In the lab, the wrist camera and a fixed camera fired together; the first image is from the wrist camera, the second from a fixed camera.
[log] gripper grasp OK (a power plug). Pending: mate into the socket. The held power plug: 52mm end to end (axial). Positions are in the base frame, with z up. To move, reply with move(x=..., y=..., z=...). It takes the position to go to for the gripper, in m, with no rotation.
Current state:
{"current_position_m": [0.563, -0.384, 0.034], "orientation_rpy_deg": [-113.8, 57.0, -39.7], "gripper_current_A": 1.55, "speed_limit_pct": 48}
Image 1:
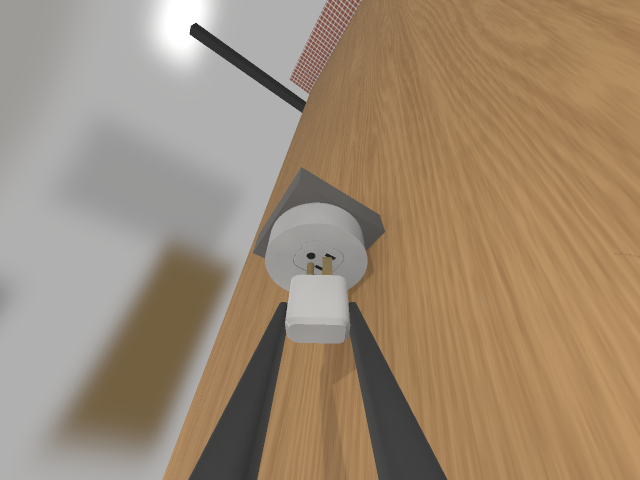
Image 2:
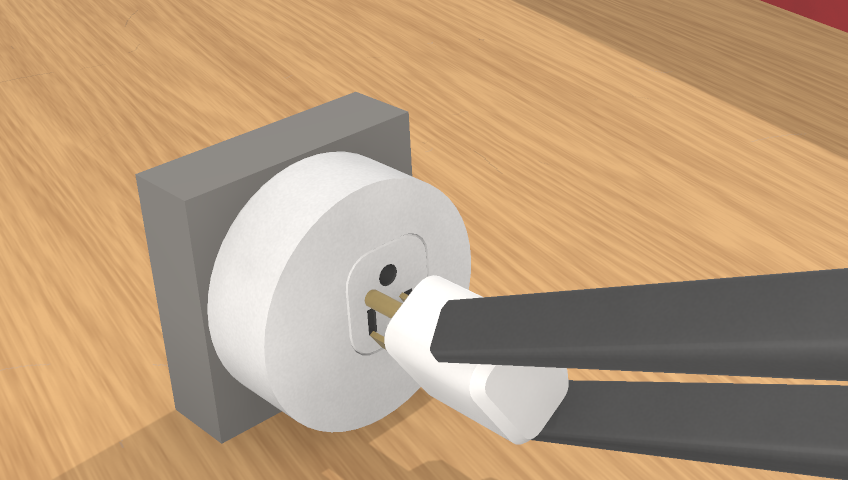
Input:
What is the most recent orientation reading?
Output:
[-113.8, 57.0, -39.7]
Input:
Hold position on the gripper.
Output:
move(x=0.563, y=-0.384, z=0.034)
